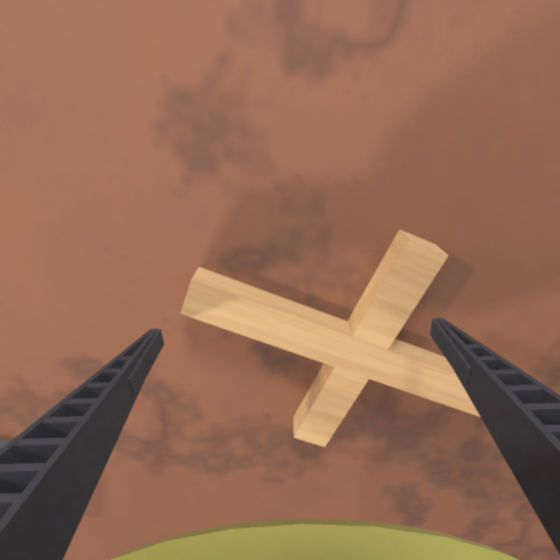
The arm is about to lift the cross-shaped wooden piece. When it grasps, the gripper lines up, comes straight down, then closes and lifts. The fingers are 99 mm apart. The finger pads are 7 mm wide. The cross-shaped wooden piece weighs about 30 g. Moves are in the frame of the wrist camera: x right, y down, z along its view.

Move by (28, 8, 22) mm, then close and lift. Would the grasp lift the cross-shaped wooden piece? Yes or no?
Yes

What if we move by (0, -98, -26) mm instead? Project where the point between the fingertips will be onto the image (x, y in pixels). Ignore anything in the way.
(298, 10)

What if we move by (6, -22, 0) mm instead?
(310, 273)

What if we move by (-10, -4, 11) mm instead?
(268, 318)

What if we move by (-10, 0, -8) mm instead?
(267, 334)

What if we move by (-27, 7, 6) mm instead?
(224, 346)

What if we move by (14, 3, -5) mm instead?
(334, 341)
